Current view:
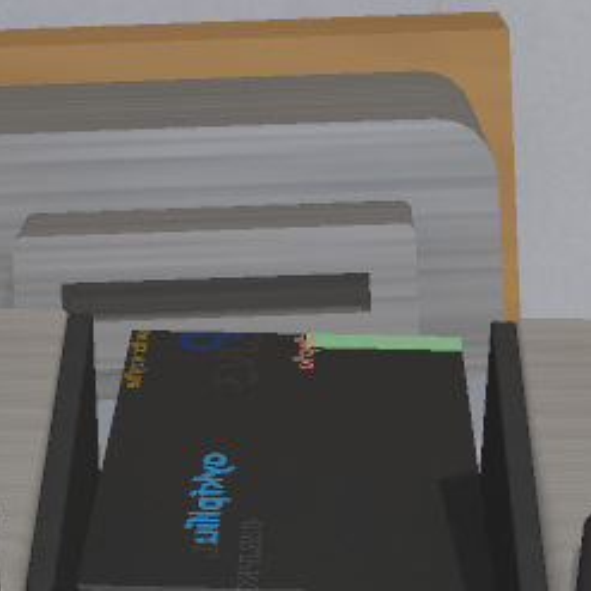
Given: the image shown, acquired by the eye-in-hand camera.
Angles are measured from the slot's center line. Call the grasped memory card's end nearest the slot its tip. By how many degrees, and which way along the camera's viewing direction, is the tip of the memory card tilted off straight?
9° toward the camera
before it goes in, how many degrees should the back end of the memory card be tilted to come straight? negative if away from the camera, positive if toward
+9°
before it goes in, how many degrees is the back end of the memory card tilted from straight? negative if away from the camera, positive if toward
-9°
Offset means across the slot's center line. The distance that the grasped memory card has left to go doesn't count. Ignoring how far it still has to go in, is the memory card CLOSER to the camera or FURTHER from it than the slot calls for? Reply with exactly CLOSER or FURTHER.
CLOSER
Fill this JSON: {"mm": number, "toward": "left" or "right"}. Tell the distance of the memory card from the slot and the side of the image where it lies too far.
{"mm": 6.5, "toward": "right"}
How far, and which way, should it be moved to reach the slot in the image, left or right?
6.5 mm left
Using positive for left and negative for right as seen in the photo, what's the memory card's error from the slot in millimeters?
-6.5 mm
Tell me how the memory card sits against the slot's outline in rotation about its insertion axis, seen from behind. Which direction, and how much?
Clockwise, 3 degrees
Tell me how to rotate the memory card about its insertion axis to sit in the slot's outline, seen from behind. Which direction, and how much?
Counterclockwise, 3 degrees
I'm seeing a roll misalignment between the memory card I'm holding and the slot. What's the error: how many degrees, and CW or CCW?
3° CW
